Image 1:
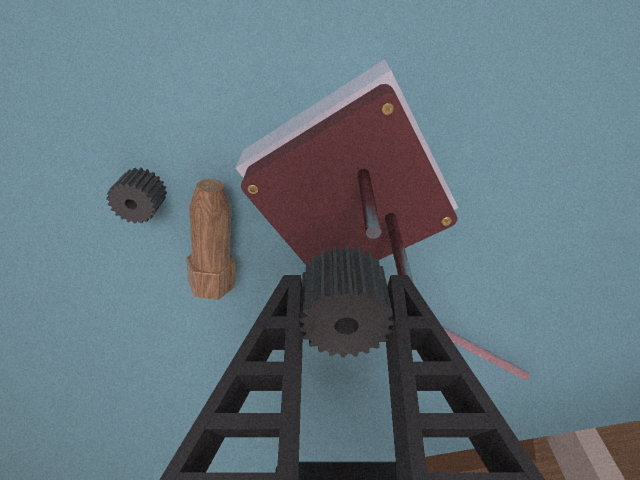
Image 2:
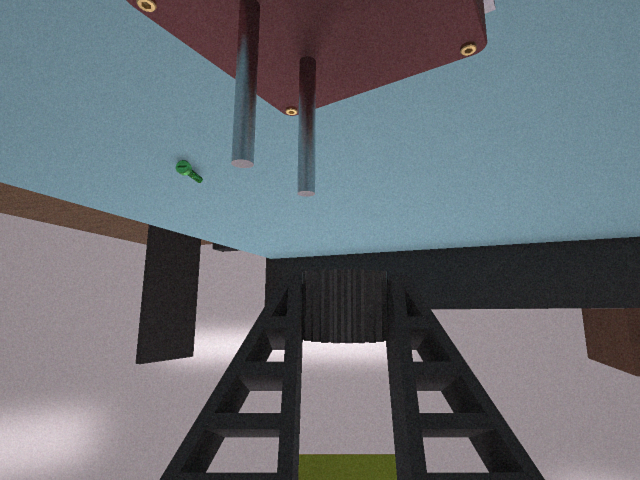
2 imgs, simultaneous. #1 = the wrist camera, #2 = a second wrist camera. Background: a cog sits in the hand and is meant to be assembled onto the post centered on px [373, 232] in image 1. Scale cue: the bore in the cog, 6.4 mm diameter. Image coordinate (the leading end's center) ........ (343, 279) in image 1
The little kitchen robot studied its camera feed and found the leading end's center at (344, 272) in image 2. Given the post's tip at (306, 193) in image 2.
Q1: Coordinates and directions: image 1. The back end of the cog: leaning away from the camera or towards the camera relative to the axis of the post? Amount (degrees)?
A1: 1.9 deg towards
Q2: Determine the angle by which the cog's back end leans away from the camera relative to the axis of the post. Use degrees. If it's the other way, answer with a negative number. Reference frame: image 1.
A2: -1.9
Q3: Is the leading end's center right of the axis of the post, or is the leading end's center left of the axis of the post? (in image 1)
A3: Left
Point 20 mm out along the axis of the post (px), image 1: (380, 269)
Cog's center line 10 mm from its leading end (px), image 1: (345, 302)
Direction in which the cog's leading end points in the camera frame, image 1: [0.00, -0.56, 0.83]
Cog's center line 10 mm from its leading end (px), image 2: (344, 307)
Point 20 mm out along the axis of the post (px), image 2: (305, 258)
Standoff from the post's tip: 24.4 mm
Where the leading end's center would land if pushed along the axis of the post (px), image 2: (343, 193)
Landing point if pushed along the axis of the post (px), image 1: (341, 233)
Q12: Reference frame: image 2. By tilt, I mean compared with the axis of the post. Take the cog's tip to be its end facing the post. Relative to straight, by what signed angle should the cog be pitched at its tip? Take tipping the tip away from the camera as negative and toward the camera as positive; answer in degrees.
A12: -2.0°
